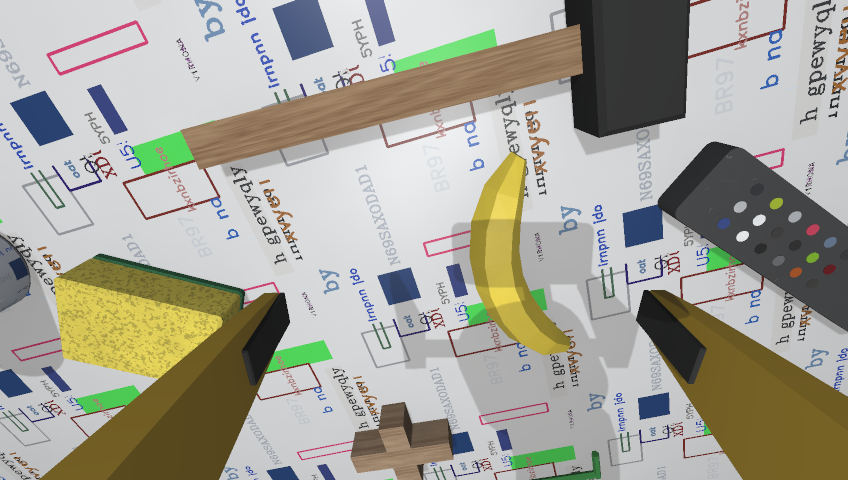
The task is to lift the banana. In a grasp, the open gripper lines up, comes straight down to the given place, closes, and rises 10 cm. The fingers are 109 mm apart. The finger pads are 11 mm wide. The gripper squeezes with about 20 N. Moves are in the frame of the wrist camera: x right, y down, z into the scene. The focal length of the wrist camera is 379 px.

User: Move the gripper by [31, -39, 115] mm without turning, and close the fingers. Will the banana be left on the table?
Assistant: No.

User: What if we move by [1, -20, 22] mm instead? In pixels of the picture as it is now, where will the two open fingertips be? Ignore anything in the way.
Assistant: [311, 242] and [606, 239]

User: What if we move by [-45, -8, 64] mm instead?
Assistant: [241, 267] and [468, 265]

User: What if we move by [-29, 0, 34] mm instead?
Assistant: [246, 292] and [518, 290]
